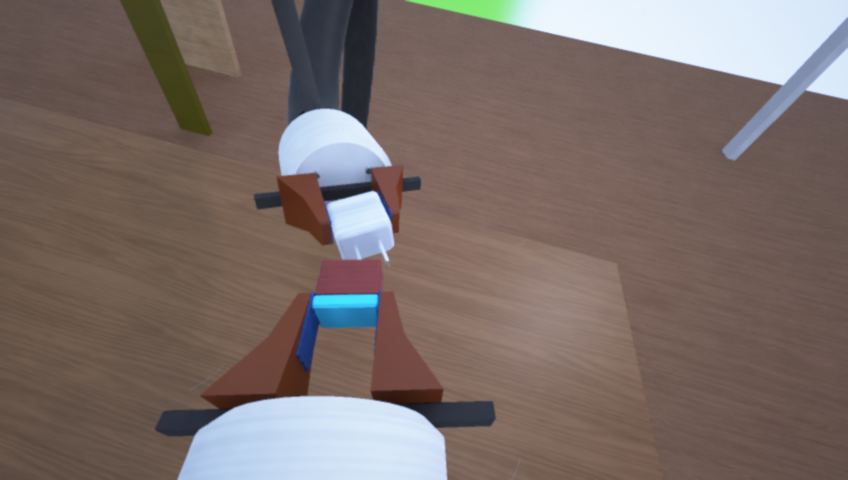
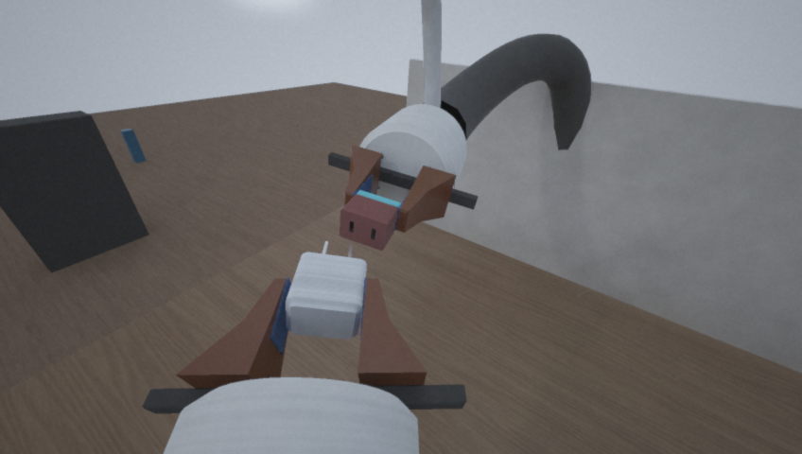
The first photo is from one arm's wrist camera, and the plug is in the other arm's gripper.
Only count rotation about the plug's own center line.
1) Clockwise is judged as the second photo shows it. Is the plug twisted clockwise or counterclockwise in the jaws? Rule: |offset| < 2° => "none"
clockwise

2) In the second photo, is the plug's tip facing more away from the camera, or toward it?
away

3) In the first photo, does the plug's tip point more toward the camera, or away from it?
toward

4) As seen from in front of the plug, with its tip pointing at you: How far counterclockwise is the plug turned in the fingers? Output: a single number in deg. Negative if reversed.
10

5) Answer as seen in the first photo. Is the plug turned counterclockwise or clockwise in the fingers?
counterclockwise
